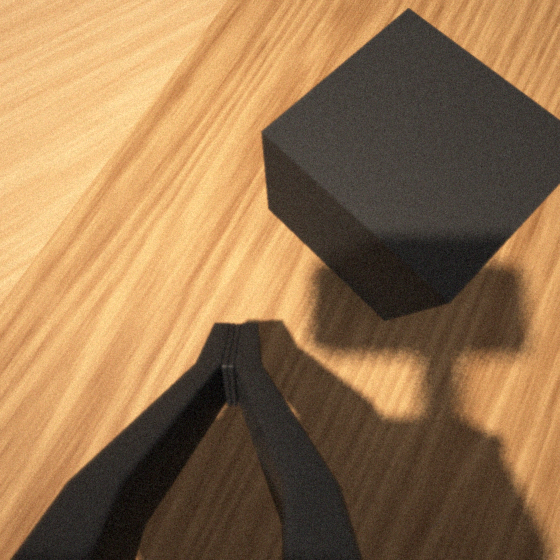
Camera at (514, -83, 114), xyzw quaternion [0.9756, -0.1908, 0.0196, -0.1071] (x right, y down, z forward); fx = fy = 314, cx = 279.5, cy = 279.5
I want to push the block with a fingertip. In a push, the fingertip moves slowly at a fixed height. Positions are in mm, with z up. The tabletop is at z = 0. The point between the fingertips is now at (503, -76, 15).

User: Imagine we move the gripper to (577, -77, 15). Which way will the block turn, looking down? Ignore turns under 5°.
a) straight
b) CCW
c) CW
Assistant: b

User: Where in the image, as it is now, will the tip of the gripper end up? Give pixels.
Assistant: (451, 257)

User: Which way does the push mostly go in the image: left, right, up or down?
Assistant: right
